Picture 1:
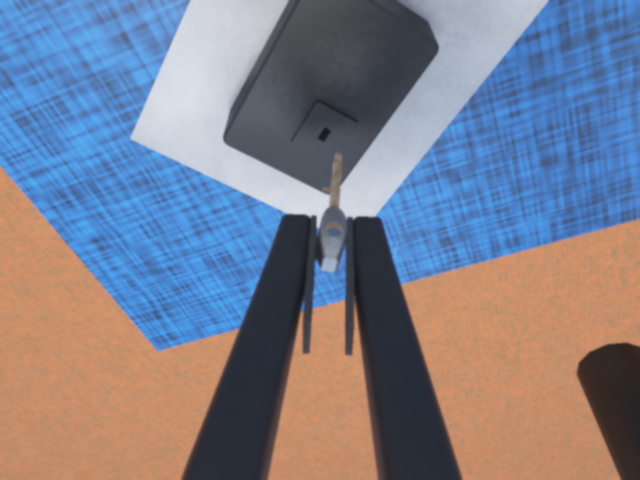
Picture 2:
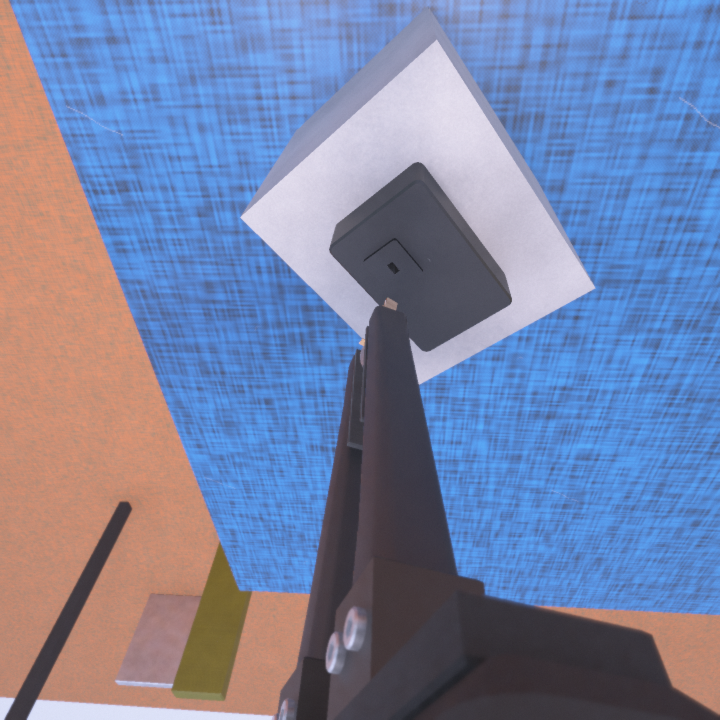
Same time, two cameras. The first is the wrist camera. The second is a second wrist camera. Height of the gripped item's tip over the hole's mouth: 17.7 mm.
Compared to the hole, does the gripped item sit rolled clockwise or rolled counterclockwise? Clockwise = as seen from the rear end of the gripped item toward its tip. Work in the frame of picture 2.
Counterclockwise
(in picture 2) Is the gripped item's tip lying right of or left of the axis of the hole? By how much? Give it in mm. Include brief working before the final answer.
Tip at (391, 302), hole at (393, 268)
Gap along the axis ≈ 17.7 mm
Pushed straight in, it lands at (392, 277)
Its miss has a component of 0.1 px left
Scale that way ≈ 2.56 px/mm
Offset = 0.1 / 2.56 = 0.0 mm
Answer: 0.0 mm
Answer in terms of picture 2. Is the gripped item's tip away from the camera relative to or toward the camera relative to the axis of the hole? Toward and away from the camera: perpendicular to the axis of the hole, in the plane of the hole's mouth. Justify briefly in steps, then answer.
Picture 2: tip at (391, 302), hole at (393, 268)
Picture 1: tip at (337, 158), hole at (324, 134)
Let g be the gap along the axis, d the offset away from picture 2's camera, and s the offset to the right in picture 2
s ≈ 0.0 mm
In picture 2 it looks 12.2 mm out along the axis: 0.48 g + 0.88 d = 12.2
In picture 1 it looks 7.3 mm out along the axis: 0.47 g - 0.26 d - 0.84 s = 7.3
Solving: g = 17.8 mm, d = 4.1 mm
Answer: Away
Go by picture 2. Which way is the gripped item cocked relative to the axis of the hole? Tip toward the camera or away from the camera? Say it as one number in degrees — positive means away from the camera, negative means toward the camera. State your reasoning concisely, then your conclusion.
If it were straight, the gripped item would be seen about 33° from end-on
It's seen about 27° from end-on
Its rear end leans 33 - 27 = 6° toward the camera, so its tip points away from the camera
Answer: +6
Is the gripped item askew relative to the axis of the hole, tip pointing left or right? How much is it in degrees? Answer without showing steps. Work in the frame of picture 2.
4° right
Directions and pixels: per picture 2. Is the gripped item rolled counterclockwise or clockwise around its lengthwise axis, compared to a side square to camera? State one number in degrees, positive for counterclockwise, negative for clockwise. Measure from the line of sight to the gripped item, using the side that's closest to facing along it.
-19
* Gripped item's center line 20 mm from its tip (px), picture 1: (334, 200)
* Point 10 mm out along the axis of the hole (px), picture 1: (324, 149)
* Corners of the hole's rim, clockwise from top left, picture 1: (324, 127), (331, 130), (323, 142), (317, 138)
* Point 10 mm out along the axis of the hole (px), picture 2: (392, 281)
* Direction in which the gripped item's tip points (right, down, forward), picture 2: [0.14, -0.54, 0.83]
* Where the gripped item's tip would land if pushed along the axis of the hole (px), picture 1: (336, 131)
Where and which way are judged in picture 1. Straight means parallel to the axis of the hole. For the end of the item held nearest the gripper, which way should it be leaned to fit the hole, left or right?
right
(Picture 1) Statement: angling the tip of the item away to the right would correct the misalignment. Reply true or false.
false
